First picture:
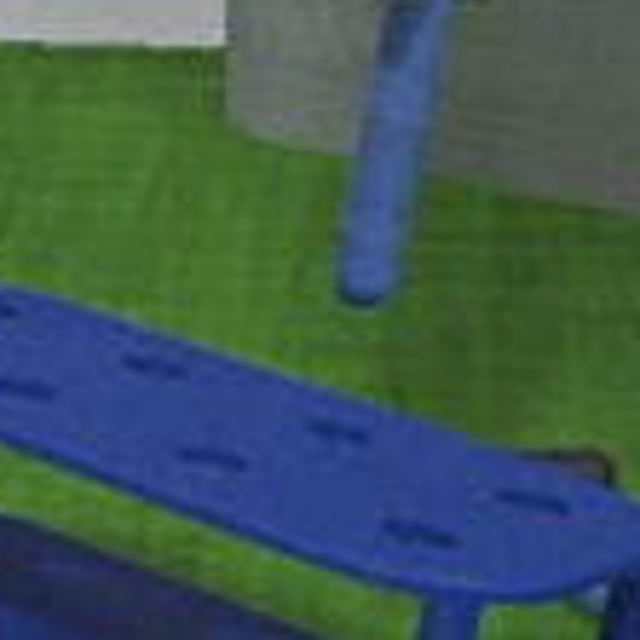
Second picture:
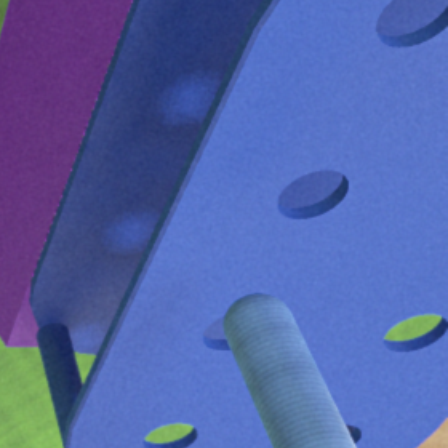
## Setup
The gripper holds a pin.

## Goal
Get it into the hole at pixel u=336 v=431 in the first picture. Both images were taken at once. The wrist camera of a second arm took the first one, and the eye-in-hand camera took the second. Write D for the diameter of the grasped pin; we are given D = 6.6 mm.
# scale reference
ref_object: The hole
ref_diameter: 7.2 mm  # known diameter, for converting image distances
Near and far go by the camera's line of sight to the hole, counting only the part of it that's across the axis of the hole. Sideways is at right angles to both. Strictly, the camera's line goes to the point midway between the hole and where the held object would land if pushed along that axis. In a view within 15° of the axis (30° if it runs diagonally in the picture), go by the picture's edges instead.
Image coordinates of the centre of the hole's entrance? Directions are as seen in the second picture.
[312, 195]
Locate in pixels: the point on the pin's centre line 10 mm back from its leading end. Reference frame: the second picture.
[280, 375]
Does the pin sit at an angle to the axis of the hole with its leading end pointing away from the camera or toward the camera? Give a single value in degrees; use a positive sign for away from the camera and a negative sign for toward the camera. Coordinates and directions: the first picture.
2
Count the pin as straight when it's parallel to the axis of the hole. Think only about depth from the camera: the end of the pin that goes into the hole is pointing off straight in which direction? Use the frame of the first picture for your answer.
Away from the camera
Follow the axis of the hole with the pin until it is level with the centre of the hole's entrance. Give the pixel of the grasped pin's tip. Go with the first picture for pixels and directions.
[337, 408]
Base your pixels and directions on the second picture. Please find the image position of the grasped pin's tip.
[247, 301]
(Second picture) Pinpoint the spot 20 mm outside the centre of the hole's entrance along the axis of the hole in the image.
[381, 336]
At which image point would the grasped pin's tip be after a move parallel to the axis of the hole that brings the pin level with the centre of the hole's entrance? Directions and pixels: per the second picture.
[217, 228]
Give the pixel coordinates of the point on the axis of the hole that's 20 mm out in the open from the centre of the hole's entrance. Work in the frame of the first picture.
[377, 238]
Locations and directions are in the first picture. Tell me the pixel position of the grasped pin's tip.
[359, 307]
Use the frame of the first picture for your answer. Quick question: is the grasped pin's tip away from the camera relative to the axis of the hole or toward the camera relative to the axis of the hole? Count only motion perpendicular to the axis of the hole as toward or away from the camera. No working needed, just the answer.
away
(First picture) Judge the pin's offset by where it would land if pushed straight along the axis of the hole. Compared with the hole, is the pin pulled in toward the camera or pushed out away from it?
Pushed out
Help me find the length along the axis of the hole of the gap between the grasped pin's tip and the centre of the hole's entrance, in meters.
0.0110 m
